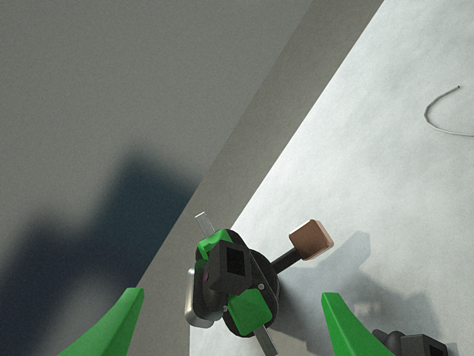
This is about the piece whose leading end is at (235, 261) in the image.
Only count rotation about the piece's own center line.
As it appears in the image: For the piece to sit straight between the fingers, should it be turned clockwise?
no
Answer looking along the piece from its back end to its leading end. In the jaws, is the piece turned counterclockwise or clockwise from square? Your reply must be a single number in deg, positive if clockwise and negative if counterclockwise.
-31
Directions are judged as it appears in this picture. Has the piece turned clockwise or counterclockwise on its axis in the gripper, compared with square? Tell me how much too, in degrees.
clockwise, 31 degrees
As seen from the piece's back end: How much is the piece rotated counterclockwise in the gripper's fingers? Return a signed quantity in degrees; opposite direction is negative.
31
